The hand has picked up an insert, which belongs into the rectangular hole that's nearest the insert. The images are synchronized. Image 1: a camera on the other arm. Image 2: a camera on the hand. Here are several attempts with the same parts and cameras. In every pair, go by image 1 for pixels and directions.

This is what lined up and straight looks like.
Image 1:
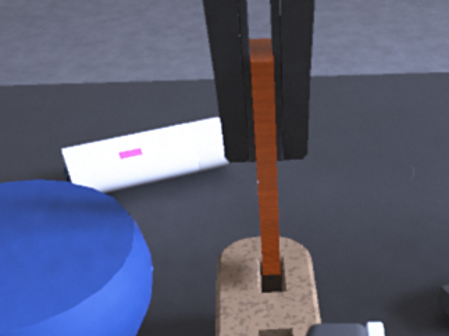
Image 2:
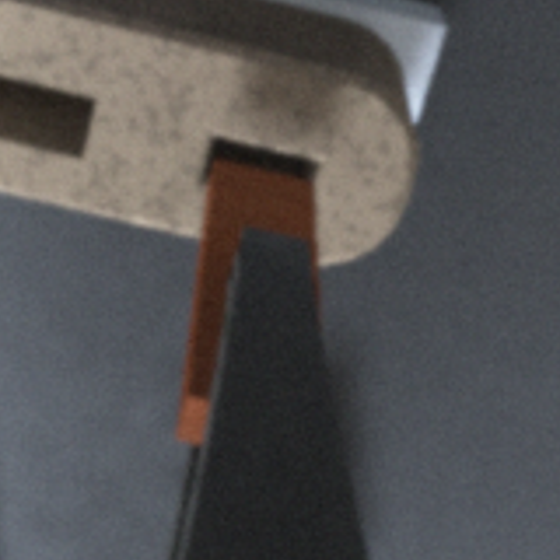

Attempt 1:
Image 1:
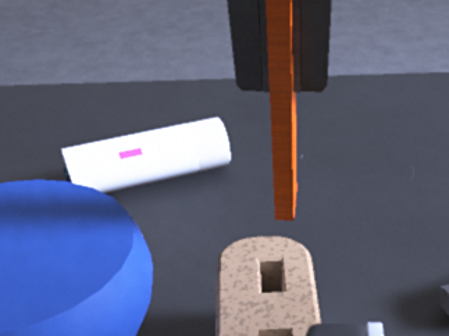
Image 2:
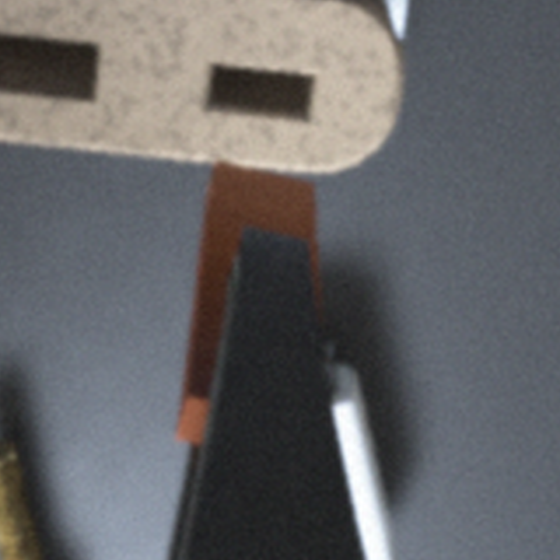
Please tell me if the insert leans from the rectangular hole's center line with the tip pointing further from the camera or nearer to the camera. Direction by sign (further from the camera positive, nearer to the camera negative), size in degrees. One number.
2
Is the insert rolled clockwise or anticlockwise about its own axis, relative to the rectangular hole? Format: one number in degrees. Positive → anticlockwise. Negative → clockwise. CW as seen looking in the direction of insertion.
-7
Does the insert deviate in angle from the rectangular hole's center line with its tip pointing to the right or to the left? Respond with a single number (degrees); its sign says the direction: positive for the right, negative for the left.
0
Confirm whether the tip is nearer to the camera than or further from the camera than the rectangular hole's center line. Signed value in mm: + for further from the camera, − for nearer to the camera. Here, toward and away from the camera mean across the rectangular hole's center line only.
0.1
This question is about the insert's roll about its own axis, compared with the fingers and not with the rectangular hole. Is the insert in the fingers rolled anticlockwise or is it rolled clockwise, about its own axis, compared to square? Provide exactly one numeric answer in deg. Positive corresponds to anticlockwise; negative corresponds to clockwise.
0
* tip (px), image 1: (285, 205)
